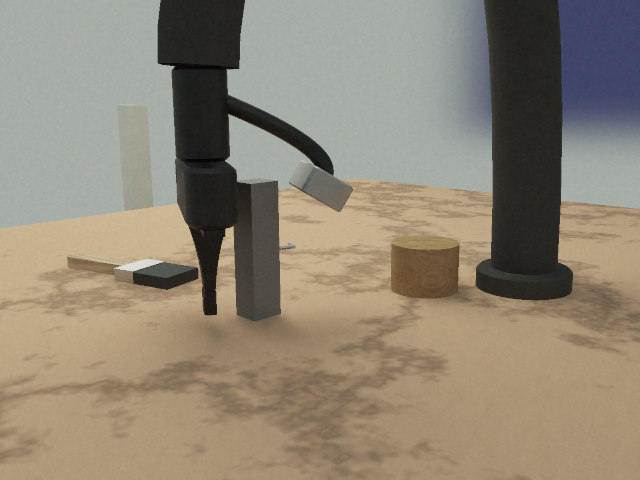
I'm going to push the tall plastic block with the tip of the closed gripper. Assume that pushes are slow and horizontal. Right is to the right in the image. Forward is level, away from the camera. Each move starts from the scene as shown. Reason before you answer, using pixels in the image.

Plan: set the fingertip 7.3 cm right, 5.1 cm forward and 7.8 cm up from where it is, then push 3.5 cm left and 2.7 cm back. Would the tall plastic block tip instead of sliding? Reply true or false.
Center of mass: (256, 249)
Path: (299, 208) to (255, 213)
The push is 8.8 cm up, and the edge of the base is 1.4 cm past the center of mass.
Tipping takes table friction over about 0.2, and most tables have more.
Answer: true

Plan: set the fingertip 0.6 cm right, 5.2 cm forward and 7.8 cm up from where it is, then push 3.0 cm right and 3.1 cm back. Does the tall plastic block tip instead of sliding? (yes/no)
Center of mass: (256, 249)
Path: (222, 208) to (253, 214)
The push is 8.8 cm up, and the edge of the base is 1.3 cm past the center of mass.
Tipping takes table friction over about 0.1, and most tables have more.
Answer: yes
